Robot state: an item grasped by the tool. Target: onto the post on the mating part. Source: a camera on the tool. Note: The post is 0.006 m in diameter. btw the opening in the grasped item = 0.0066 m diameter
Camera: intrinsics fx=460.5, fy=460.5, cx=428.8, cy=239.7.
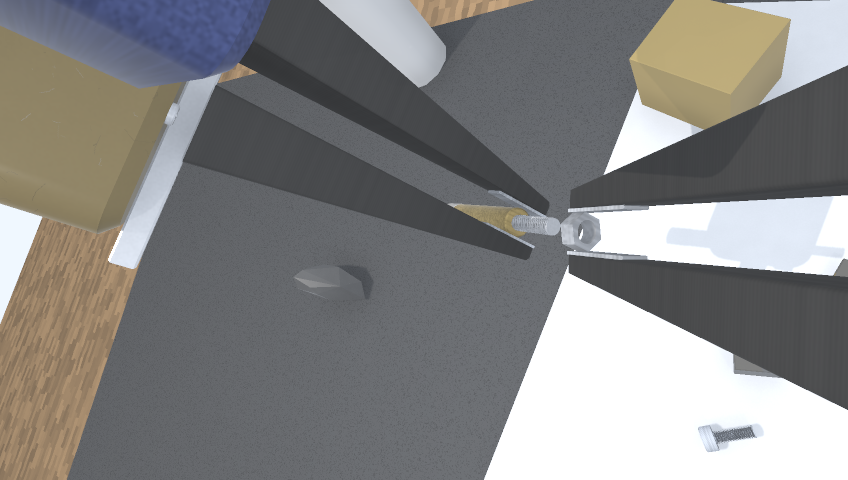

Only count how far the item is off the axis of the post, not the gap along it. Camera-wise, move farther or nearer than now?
Farther
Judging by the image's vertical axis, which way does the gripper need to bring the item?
Up
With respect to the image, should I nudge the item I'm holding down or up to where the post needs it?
up
